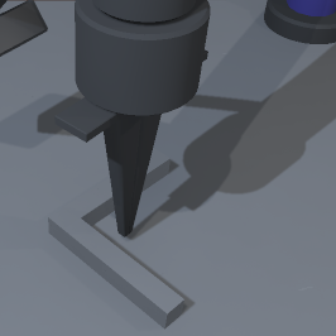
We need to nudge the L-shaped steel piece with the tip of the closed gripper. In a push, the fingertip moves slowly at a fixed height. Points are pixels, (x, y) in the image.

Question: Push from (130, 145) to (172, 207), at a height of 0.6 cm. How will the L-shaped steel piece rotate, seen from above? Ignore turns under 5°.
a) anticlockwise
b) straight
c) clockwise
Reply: c
